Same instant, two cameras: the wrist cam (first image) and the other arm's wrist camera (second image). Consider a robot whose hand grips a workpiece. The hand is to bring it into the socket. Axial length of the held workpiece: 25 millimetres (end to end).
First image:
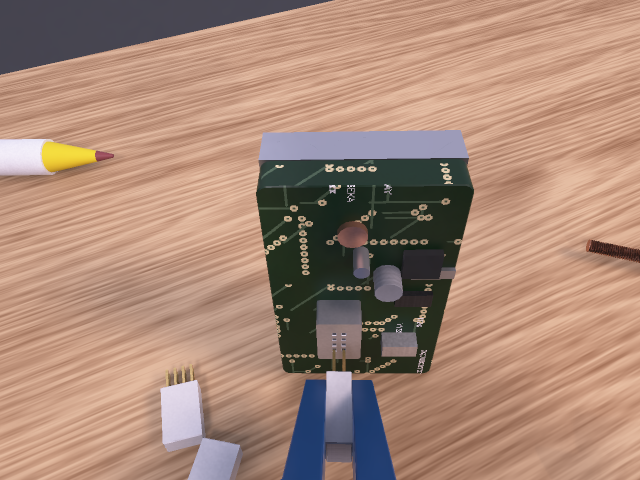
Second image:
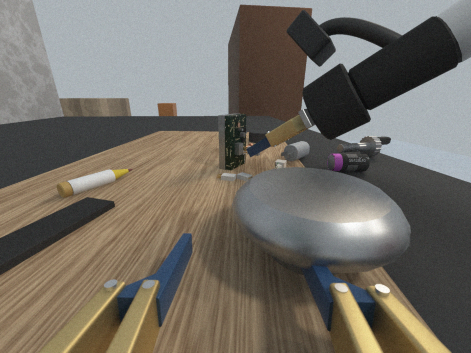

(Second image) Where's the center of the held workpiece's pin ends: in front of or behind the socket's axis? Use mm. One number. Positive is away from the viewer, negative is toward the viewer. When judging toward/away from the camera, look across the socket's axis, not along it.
-0.1

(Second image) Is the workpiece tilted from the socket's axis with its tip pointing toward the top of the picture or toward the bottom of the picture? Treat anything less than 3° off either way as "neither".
neither

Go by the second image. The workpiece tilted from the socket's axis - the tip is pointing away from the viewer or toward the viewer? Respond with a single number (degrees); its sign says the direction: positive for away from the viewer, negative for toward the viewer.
0
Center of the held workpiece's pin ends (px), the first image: (338, 358)
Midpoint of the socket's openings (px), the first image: (339, 342)
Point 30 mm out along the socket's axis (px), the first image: (340, 454)
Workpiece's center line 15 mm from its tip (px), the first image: (338, 412)
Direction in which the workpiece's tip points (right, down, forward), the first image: [0.02, -0.72, 0.69]
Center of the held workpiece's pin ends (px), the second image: (244, 149)
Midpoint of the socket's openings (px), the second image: (241, 149)
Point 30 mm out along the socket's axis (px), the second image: (259, 151)
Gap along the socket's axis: 4.9 mm
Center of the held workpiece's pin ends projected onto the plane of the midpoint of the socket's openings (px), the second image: (241, 149)
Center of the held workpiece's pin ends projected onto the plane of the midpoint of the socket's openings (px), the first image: (338, 342)
